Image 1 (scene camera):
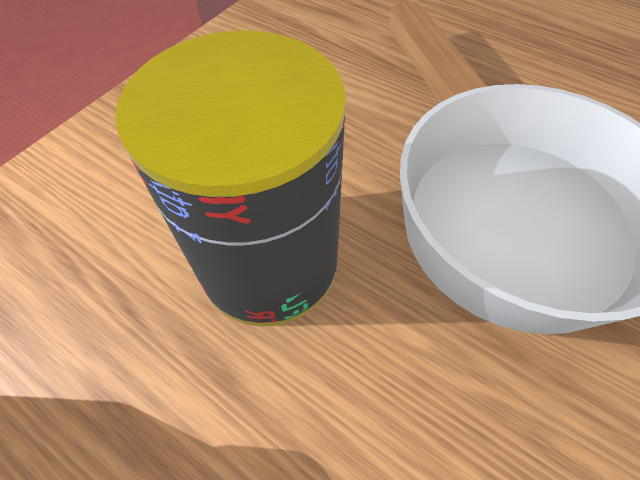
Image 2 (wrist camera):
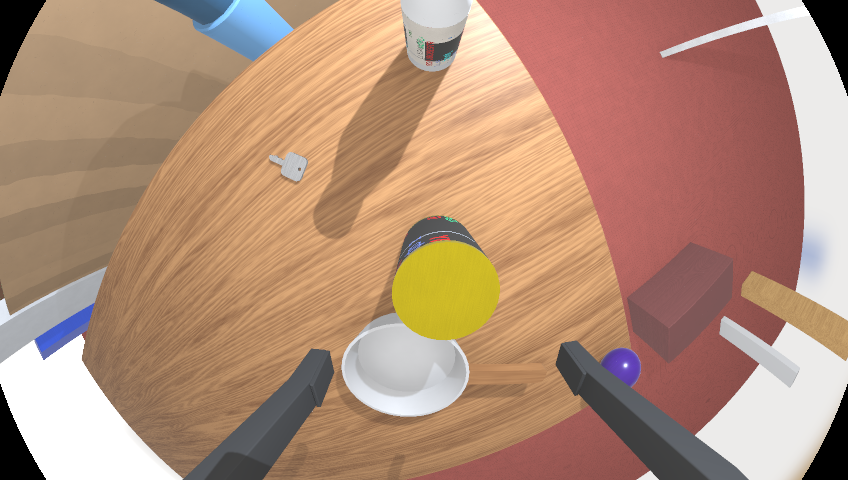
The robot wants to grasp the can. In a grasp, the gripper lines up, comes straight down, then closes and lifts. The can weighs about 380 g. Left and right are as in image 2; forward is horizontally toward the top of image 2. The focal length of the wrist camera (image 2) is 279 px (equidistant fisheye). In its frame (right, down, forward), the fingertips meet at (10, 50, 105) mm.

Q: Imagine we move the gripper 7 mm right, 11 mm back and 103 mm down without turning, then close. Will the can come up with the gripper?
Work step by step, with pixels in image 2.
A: Open fingertips: (382, 288) and (508, 286)
Their height above the table: 88 mm
Way in: clear.
The fingers overlap it by 22 mm from their tips.
Width at the pads: 73 mm
Once gripped, the pads press on it head-on.
Weight: about 380 g
Center of mass: (441, 267), 5 mm horizontally from the middle of where it's gripped
The pads can hold that.
Answer: Yes.
